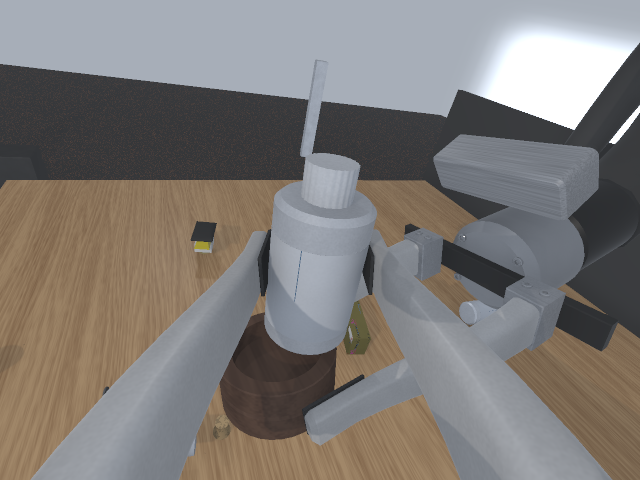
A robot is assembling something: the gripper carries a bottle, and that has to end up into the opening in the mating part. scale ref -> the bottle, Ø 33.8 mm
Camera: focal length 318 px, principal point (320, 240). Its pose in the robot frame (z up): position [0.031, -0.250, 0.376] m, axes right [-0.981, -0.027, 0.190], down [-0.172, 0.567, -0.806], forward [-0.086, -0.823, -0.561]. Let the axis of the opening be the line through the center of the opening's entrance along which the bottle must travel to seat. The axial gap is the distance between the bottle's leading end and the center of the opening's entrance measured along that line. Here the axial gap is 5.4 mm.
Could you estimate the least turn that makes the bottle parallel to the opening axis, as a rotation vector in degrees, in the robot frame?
[6, 7, 0]
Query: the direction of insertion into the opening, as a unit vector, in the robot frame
[-0.17, 0.18, -0.97]
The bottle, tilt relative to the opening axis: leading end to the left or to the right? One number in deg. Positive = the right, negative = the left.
-7
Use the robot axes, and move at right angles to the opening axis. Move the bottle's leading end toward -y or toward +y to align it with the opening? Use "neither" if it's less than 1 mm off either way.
+y
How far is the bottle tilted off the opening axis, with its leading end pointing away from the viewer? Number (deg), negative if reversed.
7
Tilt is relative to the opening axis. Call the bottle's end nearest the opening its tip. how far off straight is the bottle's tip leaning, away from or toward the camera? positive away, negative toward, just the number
+7°
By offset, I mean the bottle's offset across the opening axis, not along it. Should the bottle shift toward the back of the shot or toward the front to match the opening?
Toward the front
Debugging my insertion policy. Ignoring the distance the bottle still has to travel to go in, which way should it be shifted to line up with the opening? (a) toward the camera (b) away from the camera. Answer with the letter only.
a
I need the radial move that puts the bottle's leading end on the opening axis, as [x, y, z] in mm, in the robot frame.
[10.7, 6.8, -0.6]
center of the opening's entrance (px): (277, 345)
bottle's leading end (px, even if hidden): (305, 324)
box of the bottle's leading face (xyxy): [269, 300, 340, 354]
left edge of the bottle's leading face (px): (269, 323)
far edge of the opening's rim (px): (278, 317)
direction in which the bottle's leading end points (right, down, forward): [-0.15, 0.85, 0.50]
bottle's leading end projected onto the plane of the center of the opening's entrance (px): (305, 334)
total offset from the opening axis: 12.7 mm
